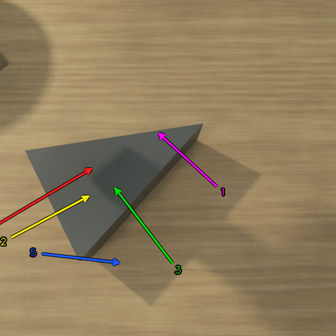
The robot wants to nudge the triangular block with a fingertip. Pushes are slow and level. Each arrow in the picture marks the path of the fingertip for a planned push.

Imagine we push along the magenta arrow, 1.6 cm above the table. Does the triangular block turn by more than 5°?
Yes.
